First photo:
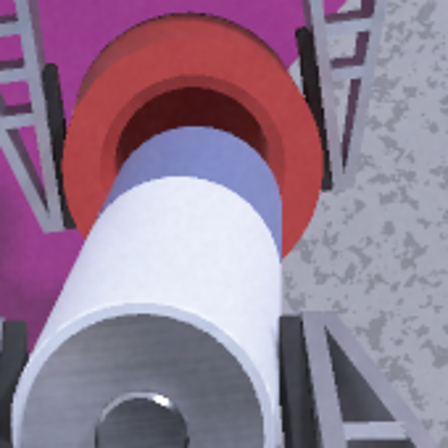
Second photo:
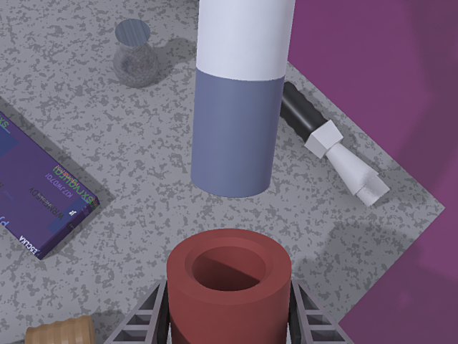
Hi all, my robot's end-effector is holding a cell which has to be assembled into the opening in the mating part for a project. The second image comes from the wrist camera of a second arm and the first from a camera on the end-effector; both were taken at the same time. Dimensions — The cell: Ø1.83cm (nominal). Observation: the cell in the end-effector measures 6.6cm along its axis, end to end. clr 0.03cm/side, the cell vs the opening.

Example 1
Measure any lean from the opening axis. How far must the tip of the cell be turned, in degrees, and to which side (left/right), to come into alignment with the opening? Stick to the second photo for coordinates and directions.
5 degrees, right
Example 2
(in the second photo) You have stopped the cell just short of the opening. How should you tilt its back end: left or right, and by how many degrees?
Left, 5°
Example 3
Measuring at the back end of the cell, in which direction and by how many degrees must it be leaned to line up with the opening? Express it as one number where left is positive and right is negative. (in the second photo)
+5°
